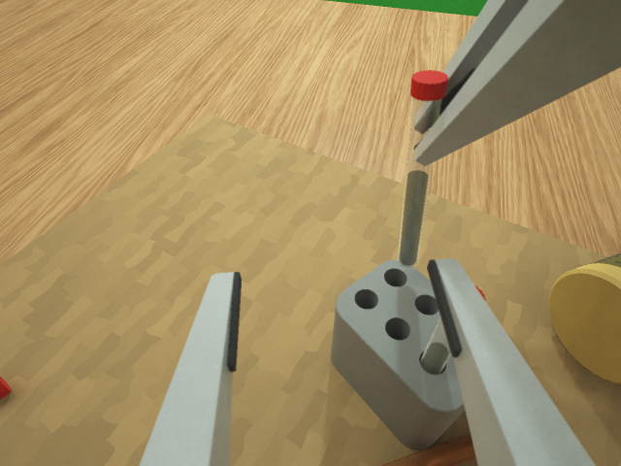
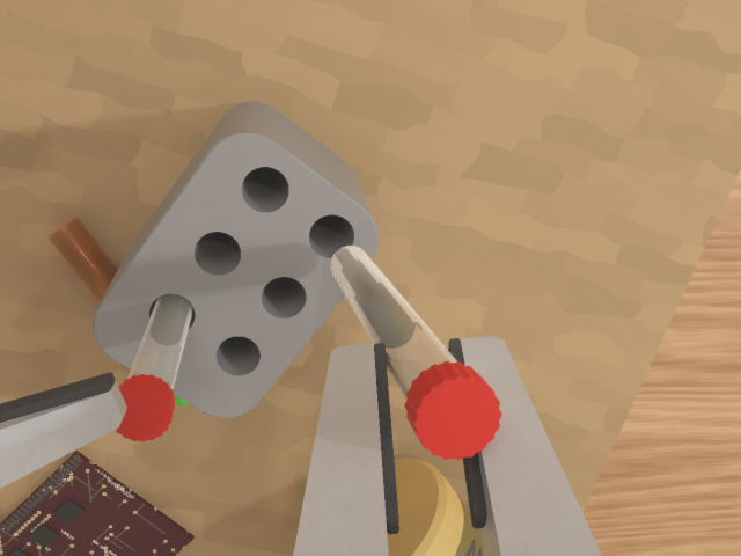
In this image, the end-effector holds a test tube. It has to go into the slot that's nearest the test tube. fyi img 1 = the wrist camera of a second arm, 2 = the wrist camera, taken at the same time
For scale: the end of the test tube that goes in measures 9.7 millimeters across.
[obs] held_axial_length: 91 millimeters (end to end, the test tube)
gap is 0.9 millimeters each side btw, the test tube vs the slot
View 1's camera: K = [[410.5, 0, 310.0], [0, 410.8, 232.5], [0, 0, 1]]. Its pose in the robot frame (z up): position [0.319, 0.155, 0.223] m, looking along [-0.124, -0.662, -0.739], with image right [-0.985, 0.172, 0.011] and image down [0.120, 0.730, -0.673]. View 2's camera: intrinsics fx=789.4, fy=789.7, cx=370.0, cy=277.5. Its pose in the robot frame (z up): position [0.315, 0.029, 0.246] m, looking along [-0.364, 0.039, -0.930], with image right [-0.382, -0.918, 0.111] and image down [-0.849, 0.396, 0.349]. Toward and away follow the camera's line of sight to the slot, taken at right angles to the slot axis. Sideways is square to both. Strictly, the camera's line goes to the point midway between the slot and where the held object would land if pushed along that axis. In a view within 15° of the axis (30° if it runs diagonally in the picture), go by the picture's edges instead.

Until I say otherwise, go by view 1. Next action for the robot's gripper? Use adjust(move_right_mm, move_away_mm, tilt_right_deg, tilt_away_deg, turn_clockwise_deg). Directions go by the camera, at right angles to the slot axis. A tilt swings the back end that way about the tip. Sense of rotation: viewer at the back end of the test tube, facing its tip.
adjust(-3.5, -4.1, 7, -4, 0)
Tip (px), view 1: (407, 261)
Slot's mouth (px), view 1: (395, 277)
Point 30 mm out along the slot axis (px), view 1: (406, 238)
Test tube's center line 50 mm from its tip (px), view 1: (417, 176)
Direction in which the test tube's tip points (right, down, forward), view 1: [0.07, 0.74, 0.67]
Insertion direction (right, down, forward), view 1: [-0.01, 0.67, 0.74]
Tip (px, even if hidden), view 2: (349, 264)
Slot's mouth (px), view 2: (331, 236)
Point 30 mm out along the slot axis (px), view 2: (340, 278)
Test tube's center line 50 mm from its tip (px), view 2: (393, 326)
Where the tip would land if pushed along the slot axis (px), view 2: (346, 251)
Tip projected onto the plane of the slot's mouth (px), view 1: (403, 273)
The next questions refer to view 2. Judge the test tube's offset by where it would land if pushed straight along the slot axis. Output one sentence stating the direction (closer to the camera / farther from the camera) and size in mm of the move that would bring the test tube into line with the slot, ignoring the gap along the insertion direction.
Move it 4.7 mm closer to the camera.
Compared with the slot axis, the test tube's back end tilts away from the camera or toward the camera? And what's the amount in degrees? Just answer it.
Toward, 5°
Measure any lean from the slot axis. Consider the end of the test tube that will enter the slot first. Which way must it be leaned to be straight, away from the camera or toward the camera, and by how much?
Toward the camera, 5°
